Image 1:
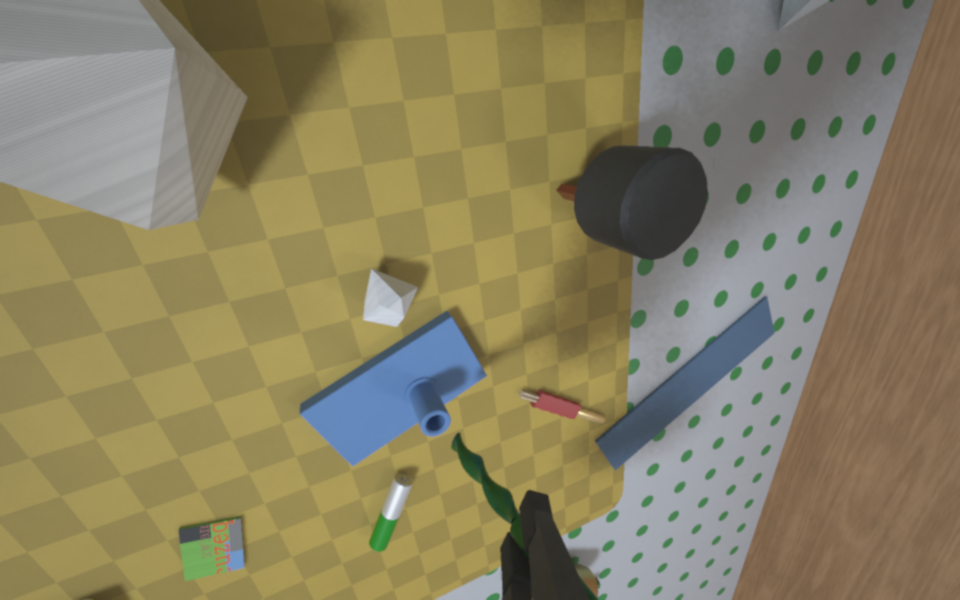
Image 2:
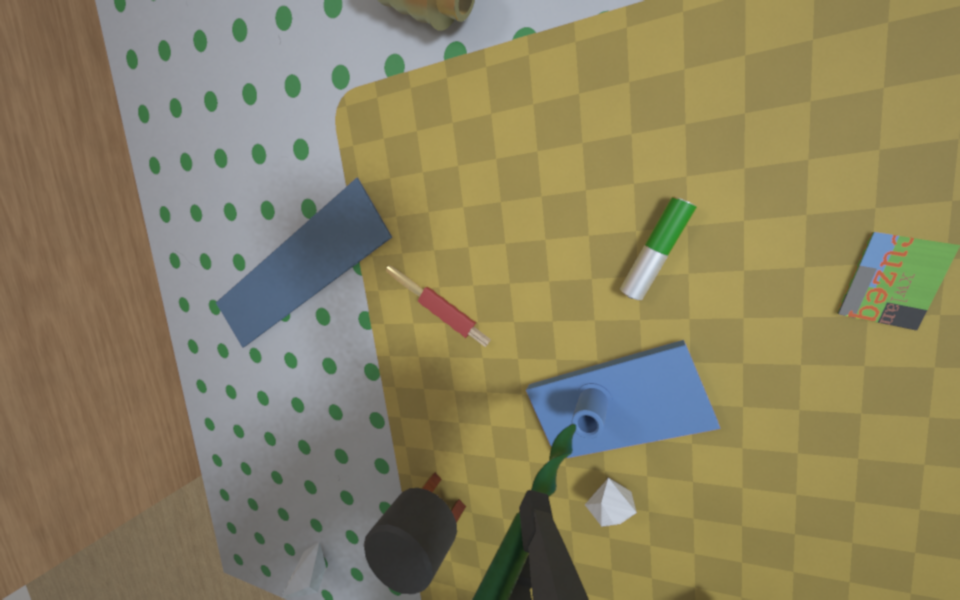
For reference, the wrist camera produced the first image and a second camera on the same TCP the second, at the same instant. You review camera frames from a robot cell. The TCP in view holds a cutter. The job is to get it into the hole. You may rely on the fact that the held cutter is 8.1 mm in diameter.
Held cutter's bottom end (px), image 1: (456, 441)
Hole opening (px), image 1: (436, 424)
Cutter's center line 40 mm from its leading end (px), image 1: (506, 506)
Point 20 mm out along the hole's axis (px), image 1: (450, 456)
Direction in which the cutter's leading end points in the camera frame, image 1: [-0.46, -0.24, 0.85]
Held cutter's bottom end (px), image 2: (570, 430)
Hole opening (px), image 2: (587, 424)
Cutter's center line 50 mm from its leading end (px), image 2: (525, 526)
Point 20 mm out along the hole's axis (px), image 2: (580, 451)
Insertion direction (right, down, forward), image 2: [0.37, -0.23, 0.90]
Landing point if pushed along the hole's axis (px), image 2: (574, 417)
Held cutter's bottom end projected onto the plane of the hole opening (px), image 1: (448, 425)
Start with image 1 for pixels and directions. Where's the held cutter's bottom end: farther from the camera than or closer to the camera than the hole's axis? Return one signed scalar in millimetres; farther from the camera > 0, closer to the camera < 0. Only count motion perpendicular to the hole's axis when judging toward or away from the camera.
+3.8
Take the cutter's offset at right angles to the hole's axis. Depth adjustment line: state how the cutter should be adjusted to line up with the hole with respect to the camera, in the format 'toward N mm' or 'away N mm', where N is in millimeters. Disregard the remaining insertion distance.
toward 3.8 mm
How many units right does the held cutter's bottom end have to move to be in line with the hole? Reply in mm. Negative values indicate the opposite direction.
-4.4
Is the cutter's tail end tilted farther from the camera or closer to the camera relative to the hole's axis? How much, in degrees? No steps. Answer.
Closer, 4°
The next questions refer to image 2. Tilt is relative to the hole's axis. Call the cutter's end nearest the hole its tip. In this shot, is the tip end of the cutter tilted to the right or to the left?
It's tilted to the right.
